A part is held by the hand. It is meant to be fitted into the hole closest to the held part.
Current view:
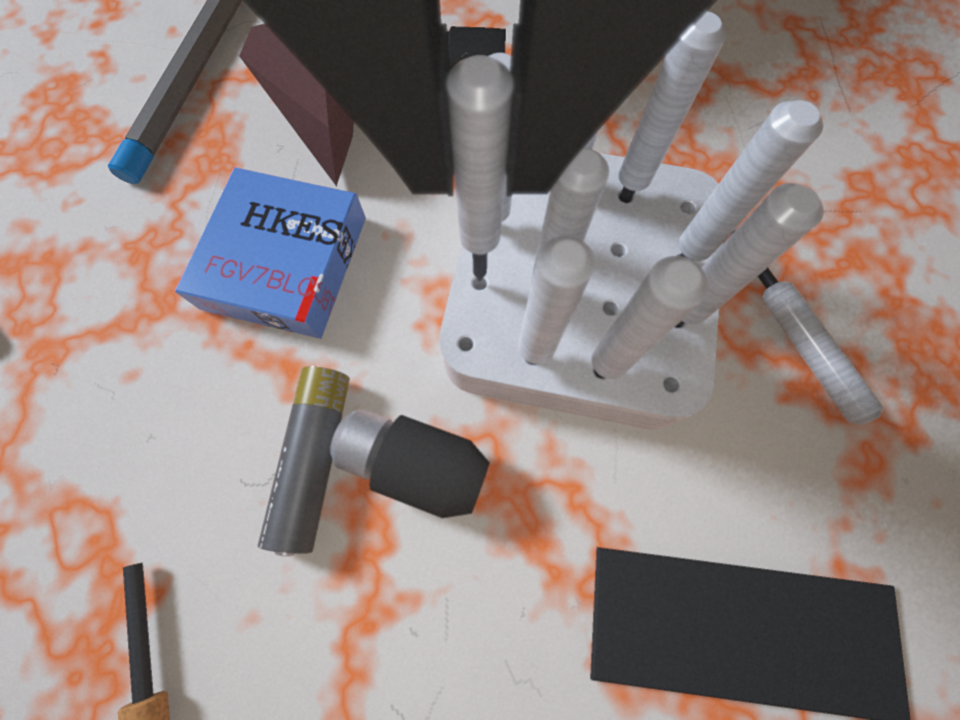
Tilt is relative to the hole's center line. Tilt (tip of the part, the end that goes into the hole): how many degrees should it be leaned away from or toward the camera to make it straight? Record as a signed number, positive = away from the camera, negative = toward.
-2.5°
